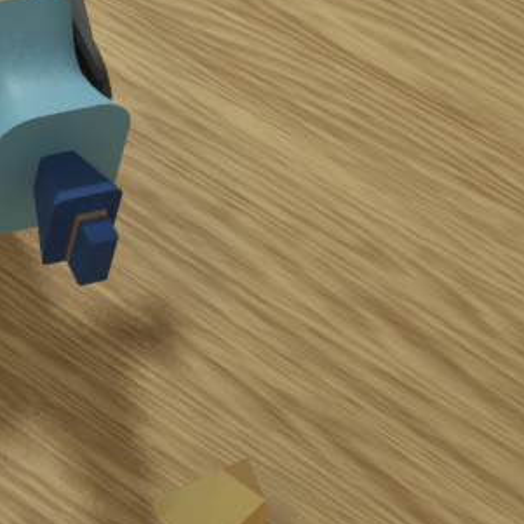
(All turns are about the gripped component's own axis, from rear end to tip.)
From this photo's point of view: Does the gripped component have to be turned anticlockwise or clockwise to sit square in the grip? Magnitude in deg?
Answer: 9° anticlockwise
